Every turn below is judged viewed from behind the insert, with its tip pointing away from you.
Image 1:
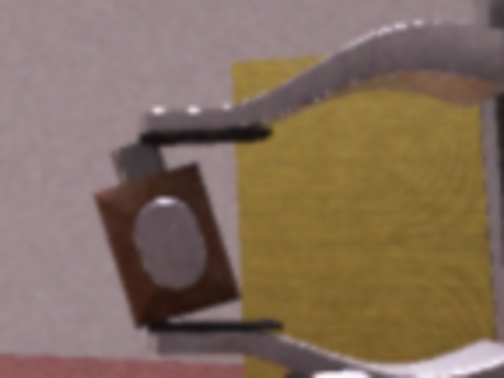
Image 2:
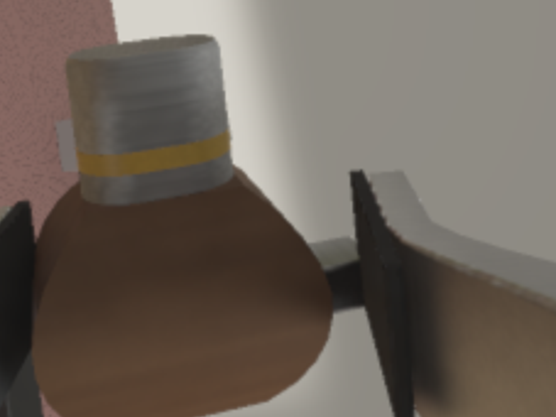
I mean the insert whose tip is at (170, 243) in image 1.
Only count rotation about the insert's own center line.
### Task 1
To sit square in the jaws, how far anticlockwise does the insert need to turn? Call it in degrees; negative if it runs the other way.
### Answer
15
